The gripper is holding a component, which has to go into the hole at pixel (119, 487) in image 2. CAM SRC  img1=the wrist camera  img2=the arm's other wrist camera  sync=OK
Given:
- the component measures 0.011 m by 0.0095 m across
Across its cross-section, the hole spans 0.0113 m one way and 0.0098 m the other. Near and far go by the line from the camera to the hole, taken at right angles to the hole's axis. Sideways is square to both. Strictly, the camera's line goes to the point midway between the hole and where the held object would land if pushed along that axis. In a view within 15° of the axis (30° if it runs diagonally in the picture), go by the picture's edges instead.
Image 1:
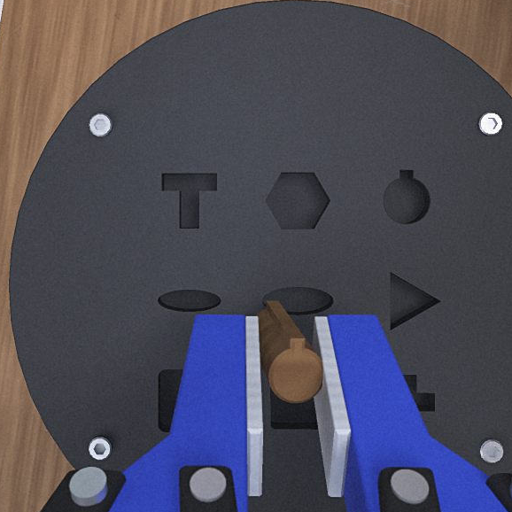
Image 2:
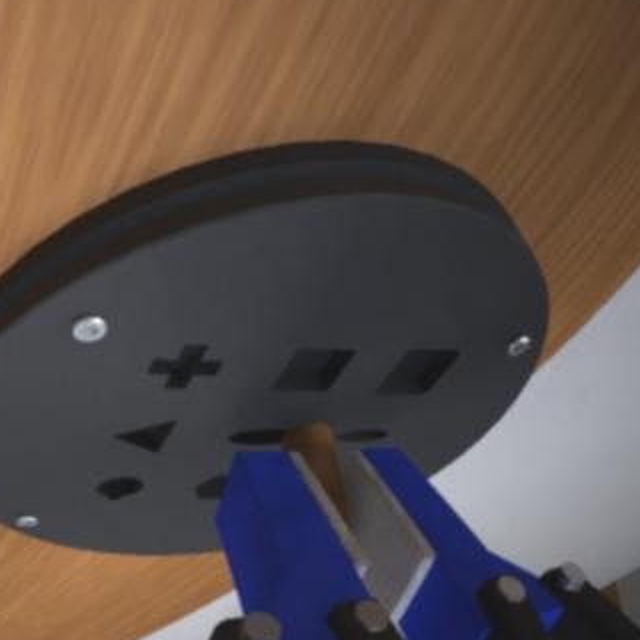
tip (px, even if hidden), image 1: (271, 329)
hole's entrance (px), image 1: (406, 200)
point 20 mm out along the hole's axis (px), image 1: (438, 198)
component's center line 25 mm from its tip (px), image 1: (296, 375)
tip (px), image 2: (306, 436)
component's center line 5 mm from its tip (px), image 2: (310, 459)
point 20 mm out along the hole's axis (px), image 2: (126, 582)
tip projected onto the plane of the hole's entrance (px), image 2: (302, 421)
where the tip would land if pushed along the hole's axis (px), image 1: (270, 327)

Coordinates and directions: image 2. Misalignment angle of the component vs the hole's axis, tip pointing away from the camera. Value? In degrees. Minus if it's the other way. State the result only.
8

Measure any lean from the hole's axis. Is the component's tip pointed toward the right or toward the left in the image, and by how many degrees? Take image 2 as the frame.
Toward the right, 4°

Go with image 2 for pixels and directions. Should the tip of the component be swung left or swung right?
It should be swung left.

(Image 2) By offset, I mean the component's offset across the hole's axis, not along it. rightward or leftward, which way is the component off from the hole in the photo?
rightward

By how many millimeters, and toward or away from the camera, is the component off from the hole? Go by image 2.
12 mm toward the camera.

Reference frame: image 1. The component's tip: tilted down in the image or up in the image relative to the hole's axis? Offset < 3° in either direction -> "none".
up

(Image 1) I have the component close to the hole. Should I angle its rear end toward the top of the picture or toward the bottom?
Top
